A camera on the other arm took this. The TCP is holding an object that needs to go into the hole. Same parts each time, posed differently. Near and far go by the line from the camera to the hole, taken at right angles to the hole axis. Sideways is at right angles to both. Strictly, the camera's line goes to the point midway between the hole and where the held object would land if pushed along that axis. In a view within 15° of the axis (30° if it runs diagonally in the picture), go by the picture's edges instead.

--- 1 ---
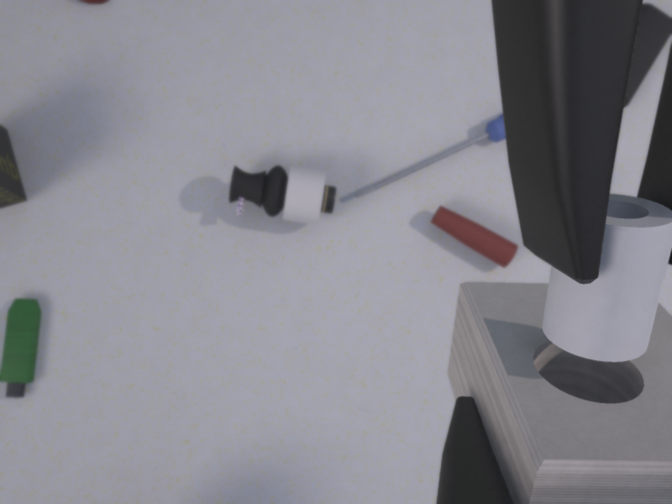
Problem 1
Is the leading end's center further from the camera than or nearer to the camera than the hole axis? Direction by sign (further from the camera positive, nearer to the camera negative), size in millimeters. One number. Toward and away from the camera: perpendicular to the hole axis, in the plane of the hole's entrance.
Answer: 3
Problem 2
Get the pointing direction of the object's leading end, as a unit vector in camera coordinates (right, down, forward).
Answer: [0.01, 0.91, 0.41]

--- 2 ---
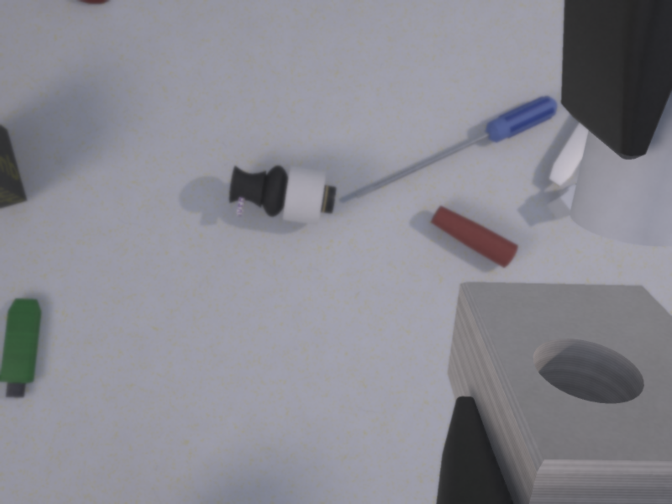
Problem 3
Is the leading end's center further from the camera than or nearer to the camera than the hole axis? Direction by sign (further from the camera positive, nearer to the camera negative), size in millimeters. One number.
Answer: 0
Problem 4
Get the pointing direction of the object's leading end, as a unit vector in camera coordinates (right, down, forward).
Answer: [-0.03, 0.90, 0.44]

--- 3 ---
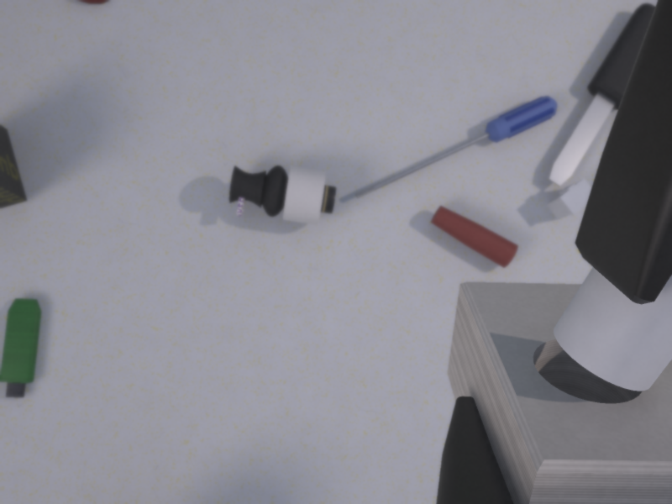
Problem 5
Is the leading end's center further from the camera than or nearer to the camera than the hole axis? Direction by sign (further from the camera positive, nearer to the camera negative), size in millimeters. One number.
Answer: -1
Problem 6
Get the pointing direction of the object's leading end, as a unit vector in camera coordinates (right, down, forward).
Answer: [-0.34, 0.84, 0.42]
